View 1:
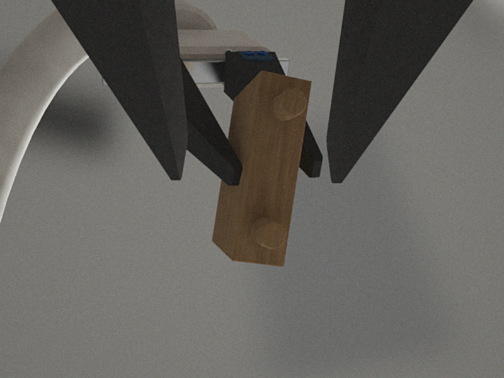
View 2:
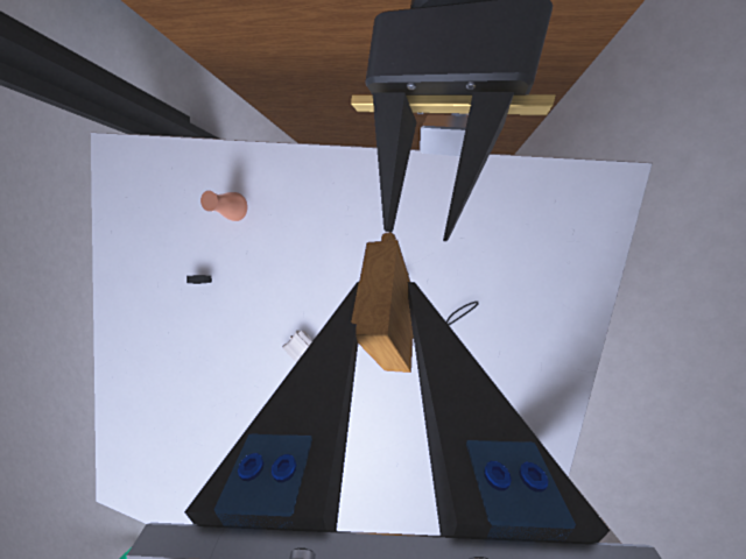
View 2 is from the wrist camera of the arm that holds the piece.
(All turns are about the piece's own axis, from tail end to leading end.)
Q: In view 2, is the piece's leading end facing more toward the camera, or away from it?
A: away
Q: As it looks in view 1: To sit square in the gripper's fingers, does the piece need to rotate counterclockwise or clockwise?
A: counterclockwise
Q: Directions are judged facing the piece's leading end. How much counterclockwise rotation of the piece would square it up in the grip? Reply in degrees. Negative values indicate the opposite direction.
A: 14
